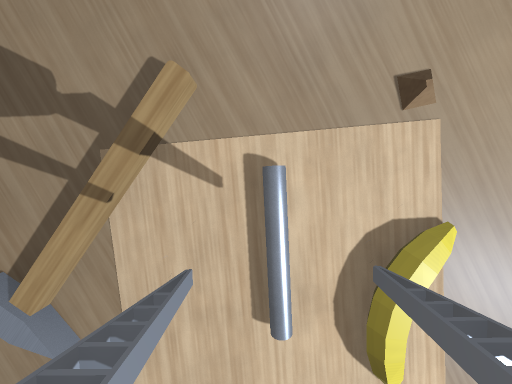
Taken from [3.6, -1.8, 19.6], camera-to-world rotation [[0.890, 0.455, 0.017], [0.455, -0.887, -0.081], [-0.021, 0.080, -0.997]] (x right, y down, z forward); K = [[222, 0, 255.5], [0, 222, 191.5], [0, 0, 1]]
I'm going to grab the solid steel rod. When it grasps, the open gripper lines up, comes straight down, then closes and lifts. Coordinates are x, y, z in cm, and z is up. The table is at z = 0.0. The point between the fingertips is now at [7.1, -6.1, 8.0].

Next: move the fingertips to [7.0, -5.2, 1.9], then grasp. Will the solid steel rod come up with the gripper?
No.

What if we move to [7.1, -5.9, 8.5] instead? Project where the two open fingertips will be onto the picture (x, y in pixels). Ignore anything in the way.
[192, 276] and [380, 272]

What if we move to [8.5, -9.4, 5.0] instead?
[203, 306] and [345, 304]

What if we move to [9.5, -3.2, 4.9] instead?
[257, 234] and [404, 231]

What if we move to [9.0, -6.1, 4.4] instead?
[232, 265] and [371, 263]
